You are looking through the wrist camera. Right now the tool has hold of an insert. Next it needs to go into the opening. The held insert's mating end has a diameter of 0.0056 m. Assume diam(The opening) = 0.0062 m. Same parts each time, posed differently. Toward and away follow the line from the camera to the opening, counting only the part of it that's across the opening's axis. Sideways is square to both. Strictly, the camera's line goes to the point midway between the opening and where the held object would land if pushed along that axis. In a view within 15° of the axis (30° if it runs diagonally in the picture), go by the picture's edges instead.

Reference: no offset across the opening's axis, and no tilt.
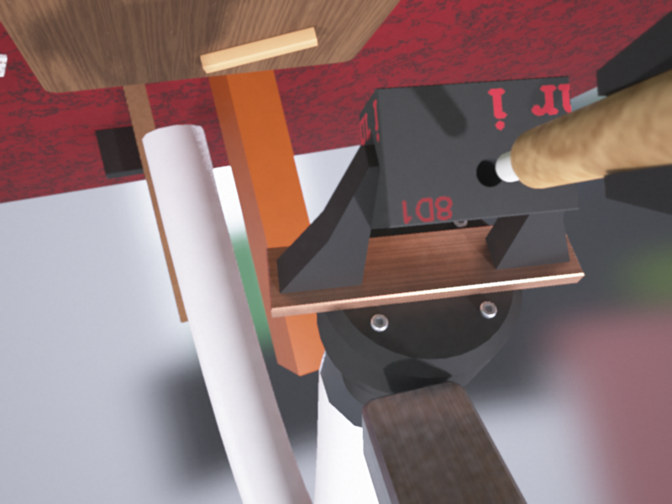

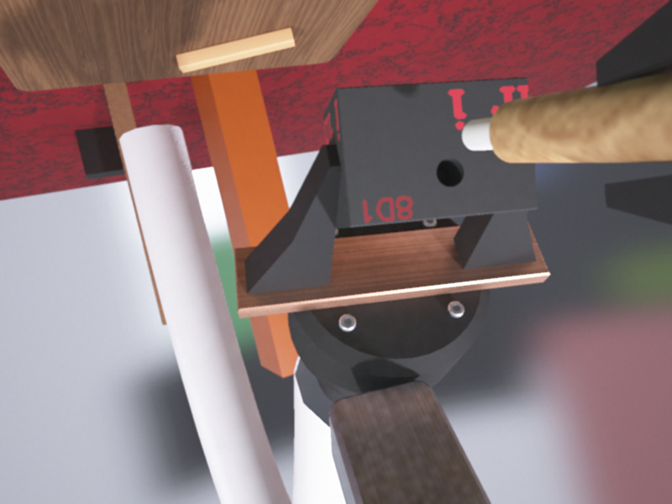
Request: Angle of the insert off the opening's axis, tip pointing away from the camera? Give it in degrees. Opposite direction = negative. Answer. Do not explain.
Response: -8

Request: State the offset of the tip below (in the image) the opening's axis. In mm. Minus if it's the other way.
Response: -5.1

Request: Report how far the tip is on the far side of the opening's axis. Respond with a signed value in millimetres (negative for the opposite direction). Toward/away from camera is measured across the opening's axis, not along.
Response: +2.3
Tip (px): (474, 135)
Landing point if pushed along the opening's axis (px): (451, 146)

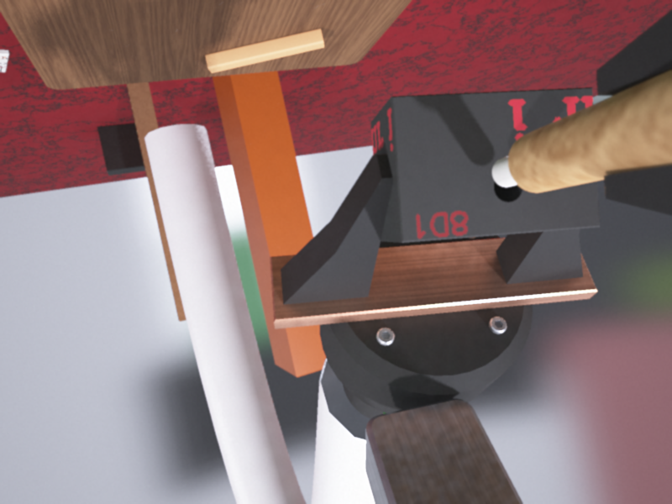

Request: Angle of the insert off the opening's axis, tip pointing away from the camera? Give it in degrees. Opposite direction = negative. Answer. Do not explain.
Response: -2

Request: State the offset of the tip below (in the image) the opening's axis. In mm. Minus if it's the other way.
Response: -2.9

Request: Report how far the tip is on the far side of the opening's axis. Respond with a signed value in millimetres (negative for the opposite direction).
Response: -1.8
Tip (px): (505, 172)
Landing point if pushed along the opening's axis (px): (496, 174)

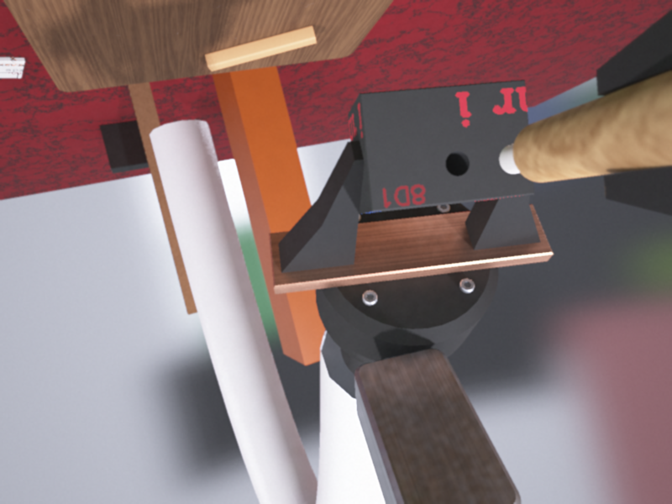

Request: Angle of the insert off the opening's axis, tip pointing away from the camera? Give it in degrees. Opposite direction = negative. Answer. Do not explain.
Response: +1

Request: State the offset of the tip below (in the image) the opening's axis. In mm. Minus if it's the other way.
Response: +2.8

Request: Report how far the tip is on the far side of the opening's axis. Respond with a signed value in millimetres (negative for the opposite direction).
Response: +0.4
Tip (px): (512, 159)
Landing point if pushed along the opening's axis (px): (462, 174)

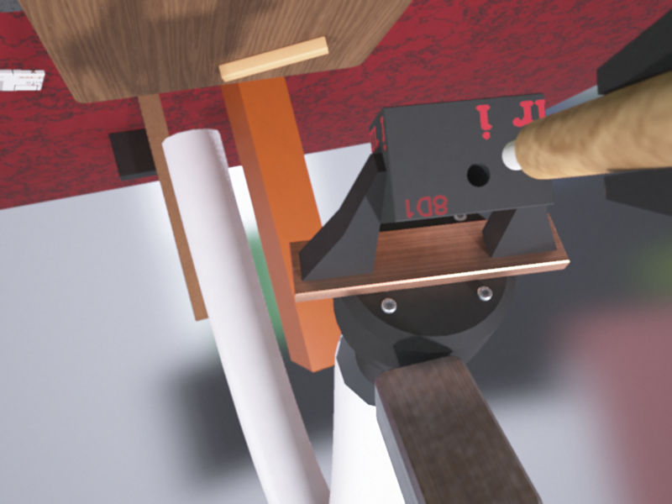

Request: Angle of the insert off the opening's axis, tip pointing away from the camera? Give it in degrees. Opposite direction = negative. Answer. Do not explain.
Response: +2

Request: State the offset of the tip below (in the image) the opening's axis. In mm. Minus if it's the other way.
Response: -1.6

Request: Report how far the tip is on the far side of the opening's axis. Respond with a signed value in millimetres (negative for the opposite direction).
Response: -3.7
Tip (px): (515, 155)
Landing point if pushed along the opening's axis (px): (463, 173)
